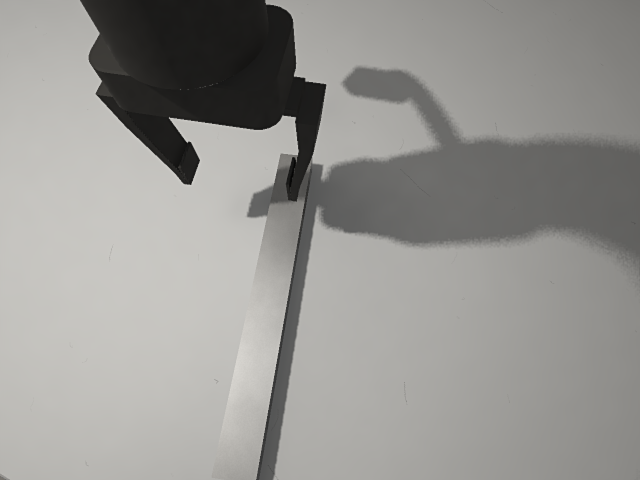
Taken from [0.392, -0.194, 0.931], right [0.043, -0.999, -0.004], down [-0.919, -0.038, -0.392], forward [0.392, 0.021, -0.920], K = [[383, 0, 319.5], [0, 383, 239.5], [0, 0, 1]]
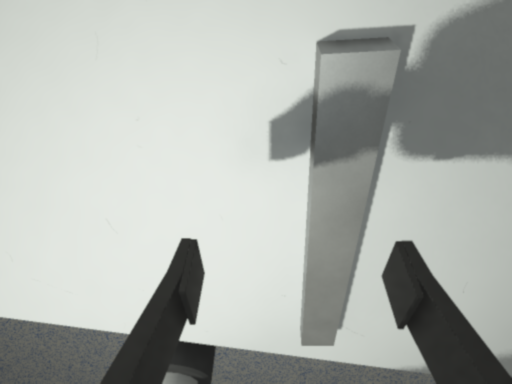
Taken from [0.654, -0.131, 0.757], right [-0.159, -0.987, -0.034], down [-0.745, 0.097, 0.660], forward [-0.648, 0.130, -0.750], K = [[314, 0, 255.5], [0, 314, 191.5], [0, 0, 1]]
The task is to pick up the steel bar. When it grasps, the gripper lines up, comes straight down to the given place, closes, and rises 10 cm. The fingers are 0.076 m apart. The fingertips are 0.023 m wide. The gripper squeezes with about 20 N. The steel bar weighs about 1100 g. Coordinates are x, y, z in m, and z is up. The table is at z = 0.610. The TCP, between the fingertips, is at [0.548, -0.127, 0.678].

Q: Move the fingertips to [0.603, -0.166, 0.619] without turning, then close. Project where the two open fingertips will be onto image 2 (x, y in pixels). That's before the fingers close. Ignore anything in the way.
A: [278, 58] and [461, 55]

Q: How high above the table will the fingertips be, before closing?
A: 0.009 m

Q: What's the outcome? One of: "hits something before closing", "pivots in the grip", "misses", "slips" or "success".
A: pivots in the grip

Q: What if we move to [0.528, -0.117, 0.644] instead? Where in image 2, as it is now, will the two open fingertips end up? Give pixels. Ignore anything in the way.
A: [204, 229] and [347, 231]

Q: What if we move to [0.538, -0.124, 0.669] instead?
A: [204, 253] and [373, 255]

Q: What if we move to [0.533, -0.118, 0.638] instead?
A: [205, 215] and [346, 216]
